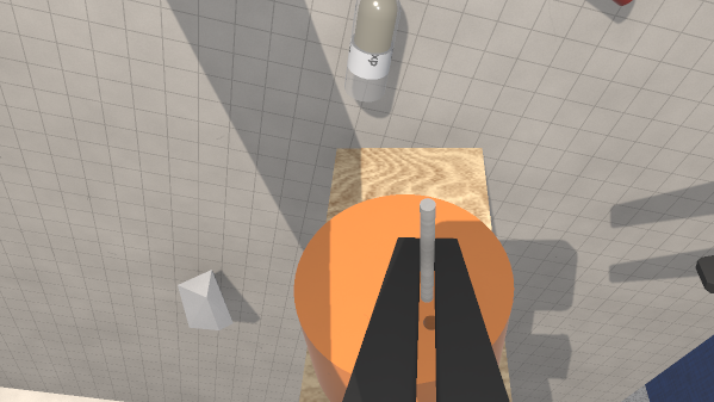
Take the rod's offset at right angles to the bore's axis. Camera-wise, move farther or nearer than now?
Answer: Nearer
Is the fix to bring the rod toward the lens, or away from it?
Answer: Toward the lens, 4.0 mm.
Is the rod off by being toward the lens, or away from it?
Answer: Away from the lens, 4.0 mm.
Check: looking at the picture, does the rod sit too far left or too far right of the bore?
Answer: Too far left
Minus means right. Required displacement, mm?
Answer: -1.7 mm
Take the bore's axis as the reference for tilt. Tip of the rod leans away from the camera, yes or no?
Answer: Yes
